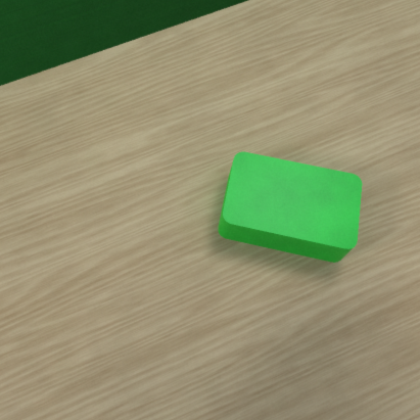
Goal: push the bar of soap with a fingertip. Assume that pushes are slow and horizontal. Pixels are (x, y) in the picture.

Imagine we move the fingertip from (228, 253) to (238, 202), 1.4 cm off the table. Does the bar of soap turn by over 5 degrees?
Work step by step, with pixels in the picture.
In the picture, it goes mostly up.
The center of mass is at (288, 206).
The push's line passes left of the center of mass.
Pushing up, left of the center of mass, turns it clockwise.
Answer: Yes.
